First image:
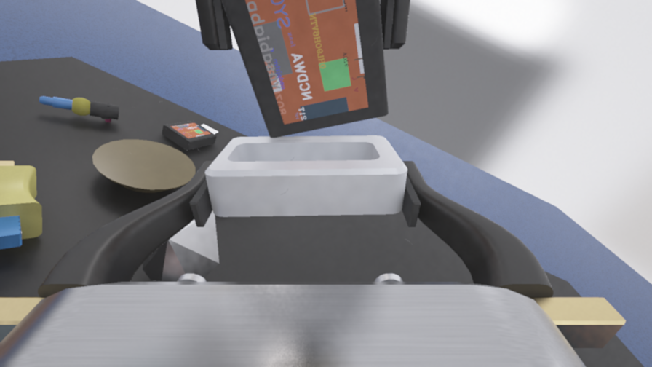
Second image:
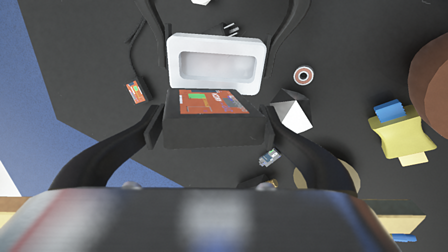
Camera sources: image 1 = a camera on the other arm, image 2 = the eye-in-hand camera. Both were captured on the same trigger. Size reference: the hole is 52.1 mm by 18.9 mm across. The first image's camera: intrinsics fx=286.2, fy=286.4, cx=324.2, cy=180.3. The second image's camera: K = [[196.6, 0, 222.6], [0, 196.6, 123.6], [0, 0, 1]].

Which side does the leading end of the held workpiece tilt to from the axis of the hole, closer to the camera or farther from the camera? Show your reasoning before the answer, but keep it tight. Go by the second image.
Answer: Leading end at (203, 99)
50 mm back along its center line: (215, 129)
If it were straight, that would be at (194, 143)
The difference has a component of 14.9 px closer to the camera
At about 1.64 px/mm, that's 14.9 / 1.64 = 9.1 mm
Its tail end leans asin(9.1 / 50) = 10° that way, so its leading end points farther from the camera
Answer: Farther

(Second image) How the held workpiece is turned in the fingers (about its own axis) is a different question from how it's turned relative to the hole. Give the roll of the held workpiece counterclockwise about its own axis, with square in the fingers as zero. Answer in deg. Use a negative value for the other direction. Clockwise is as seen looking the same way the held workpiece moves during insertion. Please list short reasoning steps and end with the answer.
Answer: Across its leading end, its midline runs from (167, 98) to (236, 99)
Square in the fingers, that would run from (167, 101) to (236, 97)
So it's rolled about 4° clockwise
Answer: -4

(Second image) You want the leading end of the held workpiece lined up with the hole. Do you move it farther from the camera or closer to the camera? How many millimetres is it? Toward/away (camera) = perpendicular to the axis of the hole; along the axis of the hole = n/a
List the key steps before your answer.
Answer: The second image: leading end at (203, 99), hole at (217, 68)
The first image: leading end at (327, 119), hole at (304, 150)
Let g be the gap along the axis, d the offset away from the second image's camera, and s the offset to the right in the second image
s ≈ -6.4 mm
In the second image it looks 22.2 mm out along the axis: 0.29 g + 0.95 d + 0.08 s = 22.2
In the first image it looks 12.8 mm out along the axis: 0.94 g + 0.34 d + 0.06 s = 12.8
Solving: g = 6.0 mm, d = 22.1 mm
Answer: 22.1 mm closer

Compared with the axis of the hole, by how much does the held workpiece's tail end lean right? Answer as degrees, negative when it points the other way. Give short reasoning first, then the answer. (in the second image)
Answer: Leading end at (203, 99)
50 mm back along its center line: (215, 129)
If it were straight, that would be at (194, 143)
The difference has a component of 18.9 px right
At about 2.05 px/mm, that's 18.9 / 2.05 = 9.2 mm
Its tail end leans asin(9.2 / 50) = 11° that way, so its leading end points left
Answer: 11

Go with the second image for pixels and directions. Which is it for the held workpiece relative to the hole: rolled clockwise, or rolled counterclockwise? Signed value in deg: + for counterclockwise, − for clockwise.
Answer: -1

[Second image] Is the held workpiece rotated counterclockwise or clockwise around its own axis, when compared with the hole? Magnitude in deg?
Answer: 1° clockwise

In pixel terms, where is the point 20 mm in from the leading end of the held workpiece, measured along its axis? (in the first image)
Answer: (317, 70)

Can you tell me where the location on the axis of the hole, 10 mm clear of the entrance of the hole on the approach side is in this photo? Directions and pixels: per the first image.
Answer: (303, 123)

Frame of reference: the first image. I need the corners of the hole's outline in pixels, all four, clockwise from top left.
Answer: (238, 143), (372, 141), (382, 159), (224, 161)

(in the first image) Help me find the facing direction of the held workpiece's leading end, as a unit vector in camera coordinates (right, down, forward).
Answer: [0.20, 0.79, 0.57]

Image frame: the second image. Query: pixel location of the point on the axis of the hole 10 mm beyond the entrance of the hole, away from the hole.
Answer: (217, 72)

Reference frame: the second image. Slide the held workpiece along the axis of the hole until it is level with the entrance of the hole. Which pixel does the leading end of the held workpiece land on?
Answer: (204, 95)

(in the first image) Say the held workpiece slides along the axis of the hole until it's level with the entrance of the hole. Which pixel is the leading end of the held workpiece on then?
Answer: (327, 133)
